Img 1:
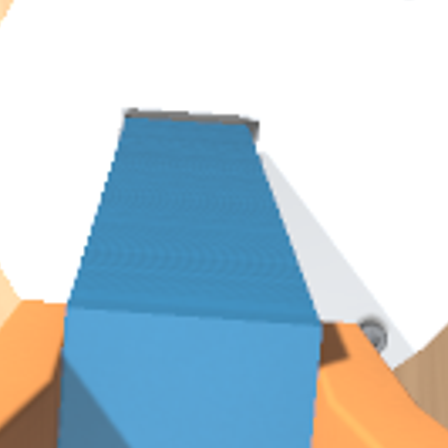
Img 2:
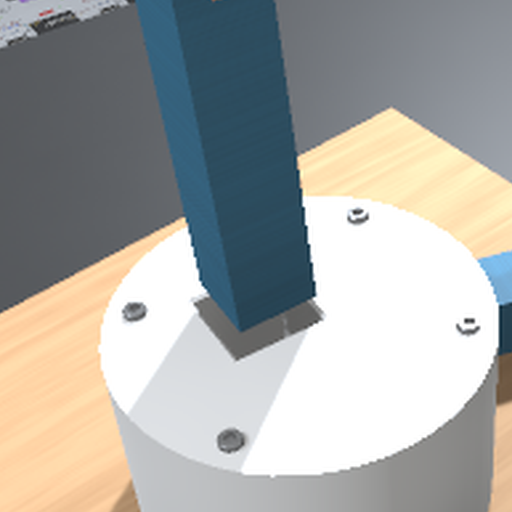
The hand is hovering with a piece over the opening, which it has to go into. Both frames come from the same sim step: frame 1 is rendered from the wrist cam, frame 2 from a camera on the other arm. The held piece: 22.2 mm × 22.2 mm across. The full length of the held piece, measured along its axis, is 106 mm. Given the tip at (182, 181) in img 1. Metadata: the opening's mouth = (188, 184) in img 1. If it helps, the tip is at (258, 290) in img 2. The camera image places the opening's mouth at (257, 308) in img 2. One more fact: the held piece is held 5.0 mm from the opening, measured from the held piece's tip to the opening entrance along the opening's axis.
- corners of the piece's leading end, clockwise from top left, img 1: (125, 117), (247, 125), (238, 244), (118, 235)
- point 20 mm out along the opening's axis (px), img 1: (189, 205)
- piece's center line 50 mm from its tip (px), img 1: (183, 258)
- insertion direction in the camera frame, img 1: [0.03, -0.10, 0.99]
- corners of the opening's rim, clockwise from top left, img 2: (191, 300), (276, 263), (324, 317), (237, 357)
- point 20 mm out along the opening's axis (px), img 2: (249, 250)
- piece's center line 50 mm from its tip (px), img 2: (228, 132)
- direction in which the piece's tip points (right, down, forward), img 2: [0.06, 0.72, 0.70]
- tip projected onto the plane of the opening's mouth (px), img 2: (260, 304)
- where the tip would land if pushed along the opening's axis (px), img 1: (182, 176)
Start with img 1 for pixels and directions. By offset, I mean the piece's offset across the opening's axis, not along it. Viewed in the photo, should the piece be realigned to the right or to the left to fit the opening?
Right
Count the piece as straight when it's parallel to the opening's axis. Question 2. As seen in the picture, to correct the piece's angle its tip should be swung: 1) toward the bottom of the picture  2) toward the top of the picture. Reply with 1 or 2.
1
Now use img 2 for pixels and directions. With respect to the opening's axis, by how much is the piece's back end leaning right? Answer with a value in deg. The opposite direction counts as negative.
-2
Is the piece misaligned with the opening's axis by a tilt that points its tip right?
yes
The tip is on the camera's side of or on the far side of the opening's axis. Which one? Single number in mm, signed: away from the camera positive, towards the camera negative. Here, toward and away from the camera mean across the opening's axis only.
+1.7
